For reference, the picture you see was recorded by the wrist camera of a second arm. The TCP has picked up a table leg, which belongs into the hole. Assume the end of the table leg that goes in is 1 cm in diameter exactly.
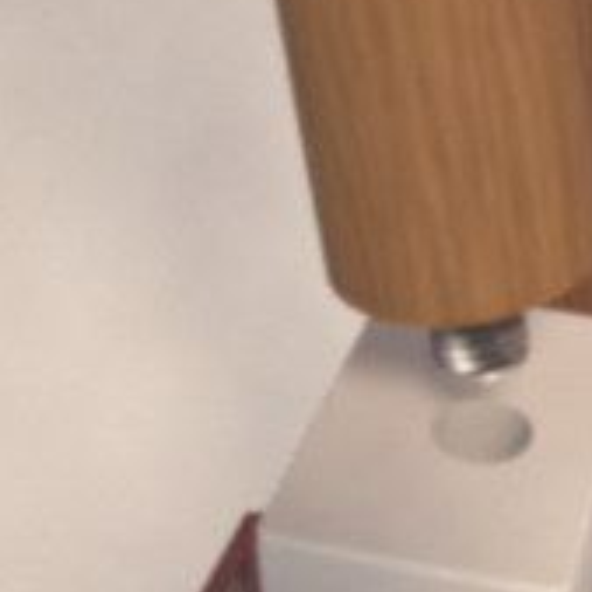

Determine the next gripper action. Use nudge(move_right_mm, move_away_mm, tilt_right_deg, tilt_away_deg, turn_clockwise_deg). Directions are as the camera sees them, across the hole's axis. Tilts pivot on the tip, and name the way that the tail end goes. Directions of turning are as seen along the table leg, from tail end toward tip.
nudge(0.3, -1.8, 10, 0, 0)
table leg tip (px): [482, 356]
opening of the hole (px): [481, 430]
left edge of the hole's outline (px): [430, 428]
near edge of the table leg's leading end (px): [481, 384]
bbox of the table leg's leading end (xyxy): [436, 329, 529, 384]
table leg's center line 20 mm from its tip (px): [454, 185]
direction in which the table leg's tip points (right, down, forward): [0.15, 0.79, 0.59]
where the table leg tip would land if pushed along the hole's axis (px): [479, 420]
